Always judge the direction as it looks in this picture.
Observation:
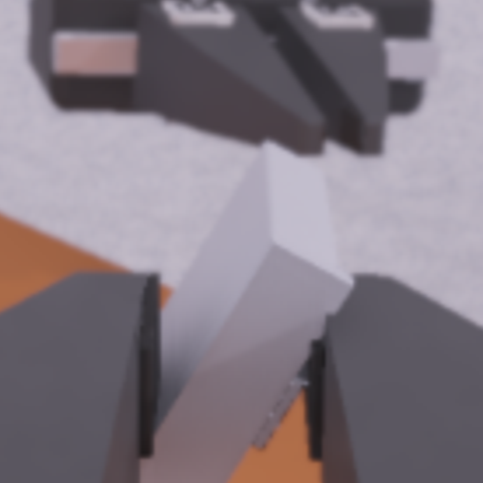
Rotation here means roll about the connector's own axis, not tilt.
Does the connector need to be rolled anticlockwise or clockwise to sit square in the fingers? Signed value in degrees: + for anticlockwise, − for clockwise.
29

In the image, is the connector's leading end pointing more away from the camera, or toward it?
away
